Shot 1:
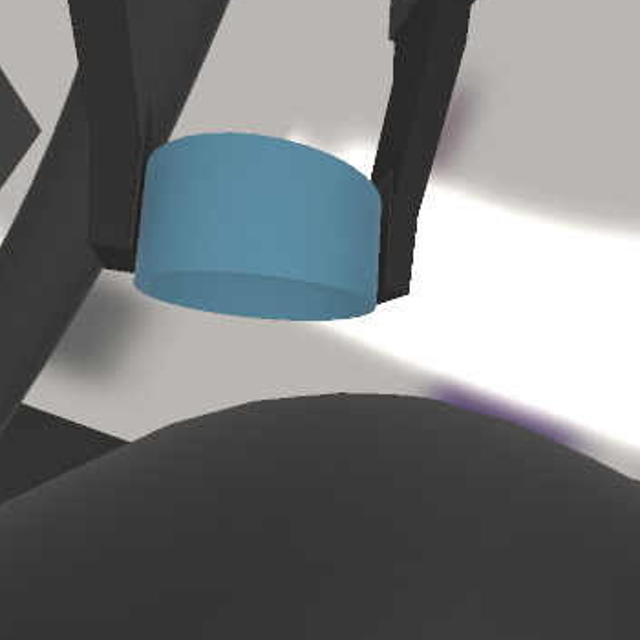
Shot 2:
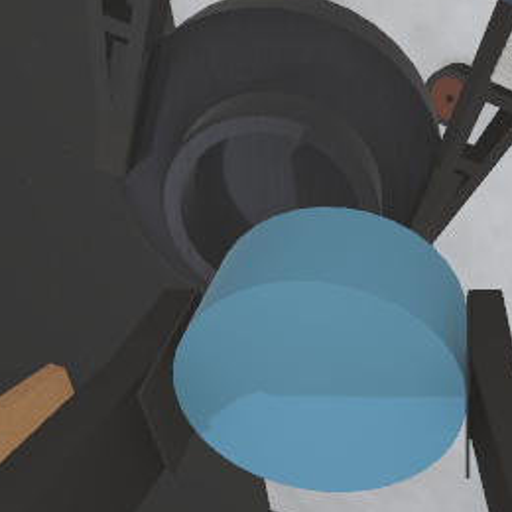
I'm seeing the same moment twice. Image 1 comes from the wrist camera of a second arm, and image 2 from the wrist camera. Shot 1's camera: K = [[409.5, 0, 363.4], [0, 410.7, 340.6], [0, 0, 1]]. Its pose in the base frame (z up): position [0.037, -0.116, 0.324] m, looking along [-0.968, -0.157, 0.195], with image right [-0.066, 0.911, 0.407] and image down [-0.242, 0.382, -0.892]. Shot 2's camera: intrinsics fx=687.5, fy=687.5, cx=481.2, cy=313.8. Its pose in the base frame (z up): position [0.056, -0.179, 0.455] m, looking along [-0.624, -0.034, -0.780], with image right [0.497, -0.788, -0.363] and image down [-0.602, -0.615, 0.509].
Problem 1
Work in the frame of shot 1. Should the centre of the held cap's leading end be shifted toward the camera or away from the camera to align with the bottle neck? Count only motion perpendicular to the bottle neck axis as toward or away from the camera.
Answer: Toward
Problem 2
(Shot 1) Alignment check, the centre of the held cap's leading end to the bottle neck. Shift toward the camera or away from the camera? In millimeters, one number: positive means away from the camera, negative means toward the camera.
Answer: -8
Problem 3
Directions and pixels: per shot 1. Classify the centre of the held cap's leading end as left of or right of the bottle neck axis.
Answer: Left
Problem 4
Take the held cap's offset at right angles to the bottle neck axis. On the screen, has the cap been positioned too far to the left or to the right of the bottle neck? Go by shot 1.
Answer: It has been positioned too far to the left.
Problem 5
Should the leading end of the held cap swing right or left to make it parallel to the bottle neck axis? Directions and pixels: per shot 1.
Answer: Right
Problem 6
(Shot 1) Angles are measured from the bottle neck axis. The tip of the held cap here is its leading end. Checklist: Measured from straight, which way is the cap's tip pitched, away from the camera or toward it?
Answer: The tip is pitched 5° toward the camera.
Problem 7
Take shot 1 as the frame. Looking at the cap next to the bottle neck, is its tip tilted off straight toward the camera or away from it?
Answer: Its tip is tilted off toward the camera.
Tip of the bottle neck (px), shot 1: [348, 406]
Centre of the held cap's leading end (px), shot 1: [262, 302]
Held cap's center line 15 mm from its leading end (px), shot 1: [267, 245]
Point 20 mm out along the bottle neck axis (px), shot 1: [347, 324]
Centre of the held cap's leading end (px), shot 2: [343, 317]
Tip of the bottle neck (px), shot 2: [272, 217]
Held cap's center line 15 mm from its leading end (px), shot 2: [332, 359]
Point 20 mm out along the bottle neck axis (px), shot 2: [259, 256]
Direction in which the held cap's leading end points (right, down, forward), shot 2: [-0.01, -0.60, 0.80]
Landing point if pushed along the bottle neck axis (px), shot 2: [349, 263]
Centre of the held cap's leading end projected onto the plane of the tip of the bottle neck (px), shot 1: [263, 404]
